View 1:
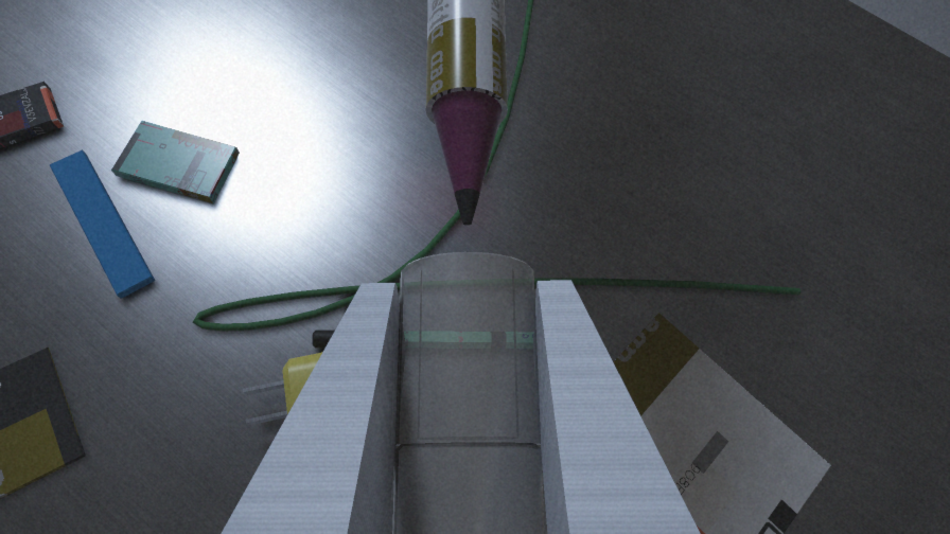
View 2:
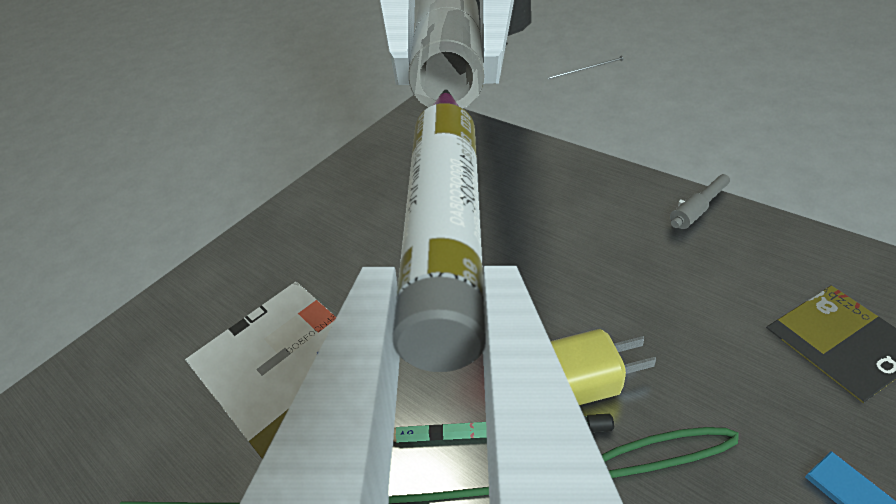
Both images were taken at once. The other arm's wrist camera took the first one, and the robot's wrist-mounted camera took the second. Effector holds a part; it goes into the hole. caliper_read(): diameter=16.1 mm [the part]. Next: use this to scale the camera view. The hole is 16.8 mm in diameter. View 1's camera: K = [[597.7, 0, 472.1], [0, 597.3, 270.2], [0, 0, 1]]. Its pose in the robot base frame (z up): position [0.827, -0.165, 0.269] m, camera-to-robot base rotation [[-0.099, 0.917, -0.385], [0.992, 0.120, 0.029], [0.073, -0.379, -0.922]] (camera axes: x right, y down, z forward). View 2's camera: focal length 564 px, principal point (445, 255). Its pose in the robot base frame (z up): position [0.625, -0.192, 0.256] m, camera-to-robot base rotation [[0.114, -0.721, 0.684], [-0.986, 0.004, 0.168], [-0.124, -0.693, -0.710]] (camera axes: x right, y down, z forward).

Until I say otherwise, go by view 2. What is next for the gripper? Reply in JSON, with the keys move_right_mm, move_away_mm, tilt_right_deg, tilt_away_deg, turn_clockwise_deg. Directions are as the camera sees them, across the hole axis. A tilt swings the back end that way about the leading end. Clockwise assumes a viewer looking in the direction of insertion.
{"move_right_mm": 0.0, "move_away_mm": 0.0, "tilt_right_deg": 0, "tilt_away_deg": 0, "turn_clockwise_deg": 0}
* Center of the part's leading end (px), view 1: (467, 223)
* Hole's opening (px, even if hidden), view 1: (467, 273)
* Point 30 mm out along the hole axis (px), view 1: (466, 127)
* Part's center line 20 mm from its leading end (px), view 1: (466, 128)
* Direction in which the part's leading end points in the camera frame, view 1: [0.01, 0.95, -0.31]
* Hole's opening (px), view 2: (446, 78)
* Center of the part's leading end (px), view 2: (445, 91)
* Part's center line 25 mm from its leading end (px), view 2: (444, 133)
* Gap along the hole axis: 9.7 mm
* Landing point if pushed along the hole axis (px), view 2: (446, 78)
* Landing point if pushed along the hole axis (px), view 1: (467, 273)
